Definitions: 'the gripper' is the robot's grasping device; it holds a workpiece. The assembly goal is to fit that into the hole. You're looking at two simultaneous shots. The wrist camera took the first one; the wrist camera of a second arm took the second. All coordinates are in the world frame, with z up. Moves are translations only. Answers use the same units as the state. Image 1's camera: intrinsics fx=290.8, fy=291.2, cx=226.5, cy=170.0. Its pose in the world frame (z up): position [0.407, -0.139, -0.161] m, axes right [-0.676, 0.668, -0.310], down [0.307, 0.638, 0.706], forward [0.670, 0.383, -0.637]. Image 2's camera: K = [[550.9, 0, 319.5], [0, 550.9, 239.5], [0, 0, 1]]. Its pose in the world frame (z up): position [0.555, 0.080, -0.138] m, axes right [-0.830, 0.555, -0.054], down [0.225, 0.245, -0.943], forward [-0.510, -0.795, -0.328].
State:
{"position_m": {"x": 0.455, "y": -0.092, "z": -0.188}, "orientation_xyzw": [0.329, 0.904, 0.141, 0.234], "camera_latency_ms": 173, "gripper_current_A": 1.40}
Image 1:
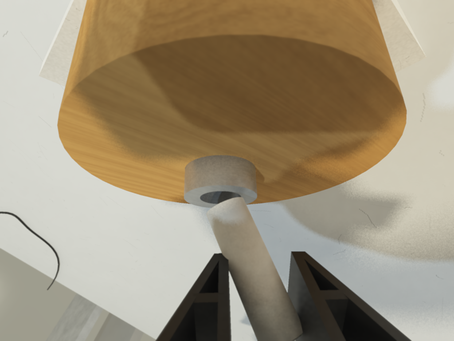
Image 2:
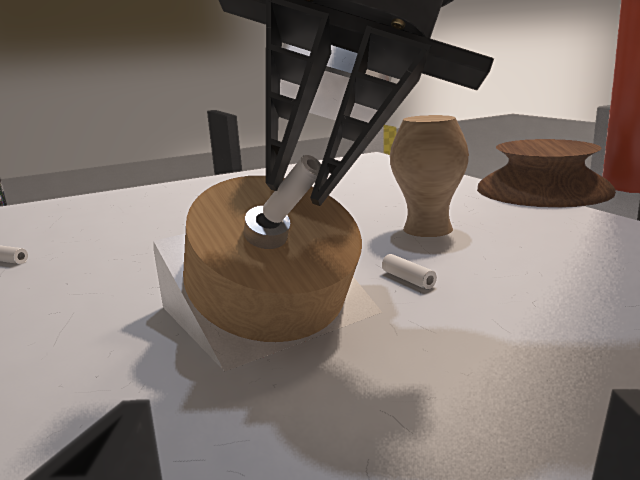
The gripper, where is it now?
{"x": 0.455, "y": -0.092, "z": -0.188}
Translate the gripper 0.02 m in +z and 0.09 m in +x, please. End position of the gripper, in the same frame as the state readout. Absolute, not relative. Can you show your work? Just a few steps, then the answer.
Now at {"x": 0.455, "y": -0.092, "z": -0.188}
Move by {"x": 0.090, "y": 0.000, "z": 0.020}
x: 0.455 + 0.090 = 0.545
y: -0.092 + 0.000 = -0.092
z: -0.188 + 0.020 = -0.168
Answer: {"x": 0.545, "y": -0.092, "z": -0.168}
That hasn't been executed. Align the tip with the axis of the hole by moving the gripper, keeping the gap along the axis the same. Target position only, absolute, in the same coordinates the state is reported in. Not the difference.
{"x": 0.457, "y": -0.092, "z": -0.188}
